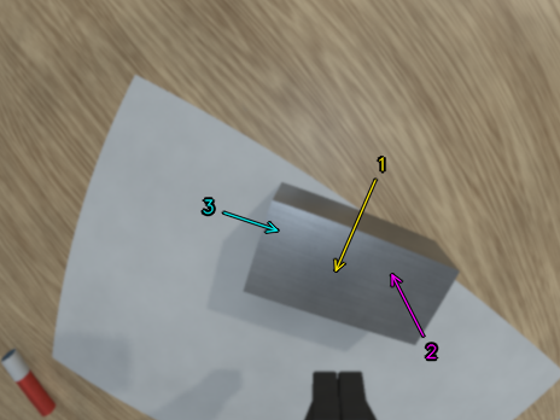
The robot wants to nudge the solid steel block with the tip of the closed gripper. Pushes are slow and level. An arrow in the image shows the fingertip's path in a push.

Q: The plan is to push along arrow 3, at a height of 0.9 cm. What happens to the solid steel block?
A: It slides along with almost no turn.

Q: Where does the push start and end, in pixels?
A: From (223, 212) to (276, 230)
